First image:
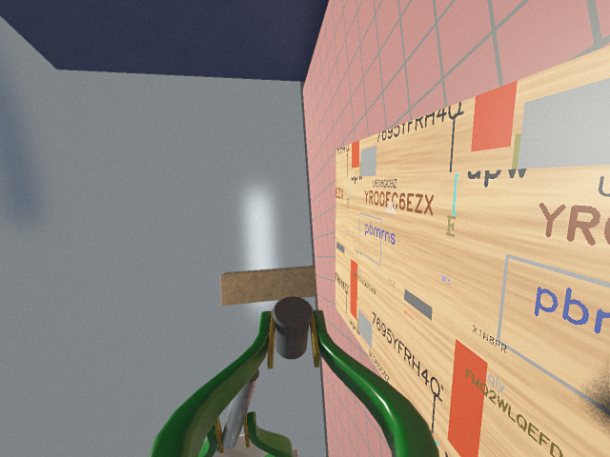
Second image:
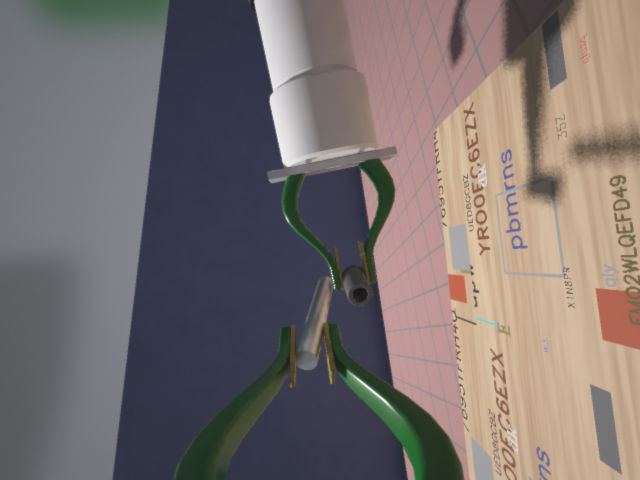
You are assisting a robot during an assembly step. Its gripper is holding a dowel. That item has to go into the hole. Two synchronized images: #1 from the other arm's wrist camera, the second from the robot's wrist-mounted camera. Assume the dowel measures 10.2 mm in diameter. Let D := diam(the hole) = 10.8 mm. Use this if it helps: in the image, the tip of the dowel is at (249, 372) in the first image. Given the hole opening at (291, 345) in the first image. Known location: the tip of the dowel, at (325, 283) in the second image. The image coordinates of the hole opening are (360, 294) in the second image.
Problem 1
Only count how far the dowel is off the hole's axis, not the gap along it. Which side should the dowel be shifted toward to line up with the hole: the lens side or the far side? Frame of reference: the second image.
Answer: the far side

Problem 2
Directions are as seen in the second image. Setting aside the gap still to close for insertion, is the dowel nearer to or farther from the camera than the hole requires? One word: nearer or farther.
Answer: nearer

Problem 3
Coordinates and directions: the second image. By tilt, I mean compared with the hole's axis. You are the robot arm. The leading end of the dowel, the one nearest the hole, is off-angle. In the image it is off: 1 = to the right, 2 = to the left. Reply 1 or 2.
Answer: 1
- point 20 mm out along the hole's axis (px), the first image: (290, 366)
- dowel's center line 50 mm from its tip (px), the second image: (313, 331)
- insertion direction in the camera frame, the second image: [-0.07, -0.32, 0.94]
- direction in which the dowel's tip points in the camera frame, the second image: [0.14, -0.32, 0.94]
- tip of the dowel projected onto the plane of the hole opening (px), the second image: (325, 282)
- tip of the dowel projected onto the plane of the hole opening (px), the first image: (249, 371)
